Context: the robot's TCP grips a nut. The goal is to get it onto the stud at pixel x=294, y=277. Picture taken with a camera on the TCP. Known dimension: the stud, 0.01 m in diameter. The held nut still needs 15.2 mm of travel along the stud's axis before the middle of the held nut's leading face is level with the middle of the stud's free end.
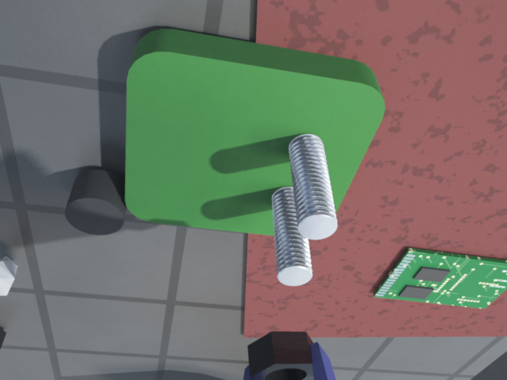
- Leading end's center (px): [281, 344]
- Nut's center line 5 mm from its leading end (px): [284, 363]
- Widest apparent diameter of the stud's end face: 35 px
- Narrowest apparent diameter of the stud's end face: 19 px
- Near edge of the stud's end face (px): [294, 267]
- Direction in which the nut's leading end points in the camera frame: [-0.08, -0.74, 0.66]
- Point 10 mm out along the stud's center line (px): [298, 309]
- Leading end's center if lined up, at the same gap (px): [299, 328]
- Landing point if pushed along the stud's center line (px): [278, 294]

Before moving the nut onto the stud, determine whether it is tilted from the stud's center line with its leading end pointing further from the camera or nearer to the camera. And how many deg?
Nearer, 2 degrees

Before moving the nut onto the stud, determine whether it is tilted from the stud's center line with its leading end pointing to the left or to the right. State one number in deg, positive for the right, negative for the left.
-3

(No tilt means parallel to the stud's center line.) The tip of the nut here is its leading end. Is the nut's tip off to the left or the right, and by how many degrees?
The left, 3°

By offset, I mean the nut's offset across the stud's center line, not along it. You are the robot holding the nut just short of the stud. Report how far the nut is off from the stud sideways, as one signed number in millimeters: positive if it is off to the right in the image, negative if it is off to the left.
-5 mm

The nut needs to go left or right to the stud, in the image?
Right

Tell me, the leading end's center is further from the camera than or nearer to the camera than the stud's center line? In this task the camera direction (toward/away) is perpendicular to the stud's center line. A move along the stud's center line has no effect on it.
Further

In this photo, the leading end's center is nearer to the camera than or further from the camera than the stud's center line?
Further
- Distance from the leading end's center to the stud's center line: 10 mm
